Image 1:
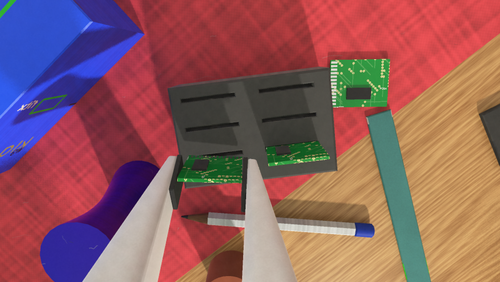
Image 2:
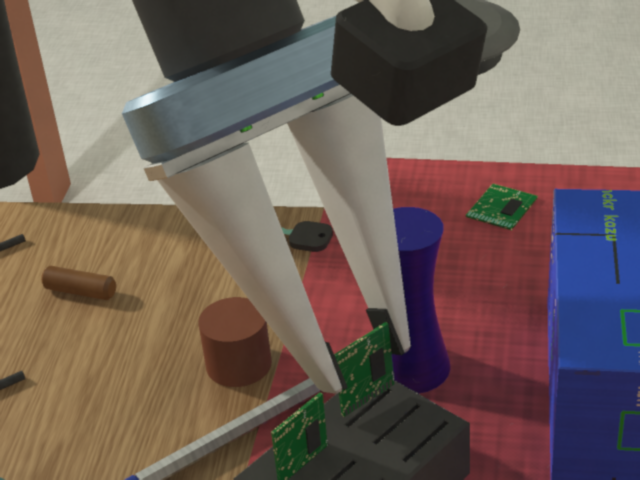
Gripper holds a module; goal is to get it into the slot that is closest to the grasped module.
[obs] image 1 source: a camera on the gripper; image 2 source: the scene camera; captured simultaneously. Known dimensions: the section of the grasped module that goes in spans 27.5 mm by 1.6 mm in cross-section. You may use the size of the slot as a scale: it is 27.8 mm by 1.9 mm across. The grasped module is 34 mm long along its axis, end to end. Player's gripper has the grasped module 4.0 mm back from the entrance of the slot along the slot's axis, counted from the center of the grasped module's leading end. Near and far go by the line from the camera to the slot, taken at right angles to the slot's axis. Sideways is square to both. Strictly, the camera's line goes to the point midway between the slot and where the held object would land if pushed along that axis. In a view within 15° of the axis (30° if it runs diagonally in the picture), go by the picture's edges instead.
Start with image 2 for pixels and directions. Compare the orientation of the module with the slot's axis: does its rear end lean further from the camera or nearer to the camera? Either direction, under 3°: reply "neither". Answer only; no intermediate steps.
neither
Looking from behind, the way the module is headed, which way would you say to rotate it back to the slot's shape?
Counterclockwise.
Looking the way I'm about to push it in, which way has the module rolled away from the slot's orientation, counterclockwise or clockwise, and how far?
Clockwise, 9°.
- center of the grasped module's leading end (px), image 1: [215, 157]
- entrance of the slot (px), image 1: [216, 155]
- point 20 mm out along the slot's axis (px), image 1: [212, 166]
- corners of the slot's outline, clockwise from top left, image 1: [190, 156], [242, 150], [242, 153], [190, 160]
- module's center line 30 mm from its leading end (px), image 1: [210, 177]
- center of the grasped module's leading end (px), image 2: [368, 399]
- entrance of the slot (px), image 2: [368, 407]
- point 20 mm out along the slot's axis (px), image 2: [366, 372]
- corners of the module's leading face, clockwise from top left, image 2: [341, 415], [392, 382], [394, 384], [344, 417]
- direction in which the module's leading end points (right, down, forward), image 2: [0.11, 0.79, 0.60]
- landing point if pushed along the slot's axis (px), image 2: [368, 406]
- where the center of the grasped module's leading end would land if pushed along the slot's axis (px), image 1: [216, 155]
